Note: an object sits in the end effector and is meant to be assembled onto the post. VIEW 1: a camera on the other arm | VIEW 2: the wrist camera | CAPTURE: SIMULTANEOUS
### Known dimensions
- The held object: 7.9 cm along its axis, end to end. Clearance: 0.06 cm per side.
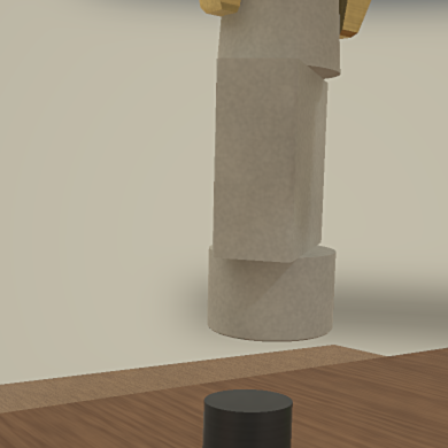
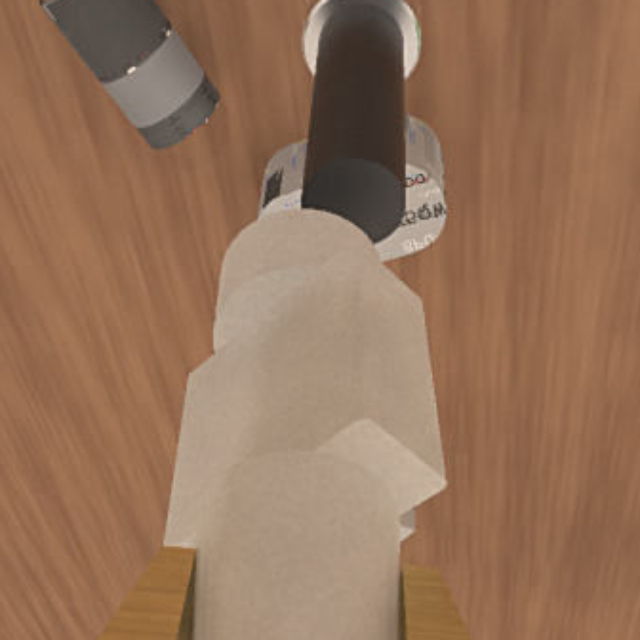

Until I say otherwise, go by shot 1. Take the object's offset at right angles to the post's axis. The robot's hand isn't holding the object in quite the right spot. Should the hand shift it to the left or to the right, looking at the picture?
It should shift it to the left.

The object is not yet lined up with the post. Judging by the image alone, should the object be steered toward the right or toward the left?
Toward the left

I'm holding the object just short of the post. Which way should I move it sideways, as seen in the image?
Left.

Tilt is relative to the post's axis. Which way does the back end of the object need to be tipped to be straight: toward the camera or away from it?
The back end needs to be tipped away from the camera.

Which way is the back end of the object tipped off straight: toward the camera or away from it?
The back end is tipped toward the camera.

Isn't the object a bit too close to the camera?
No
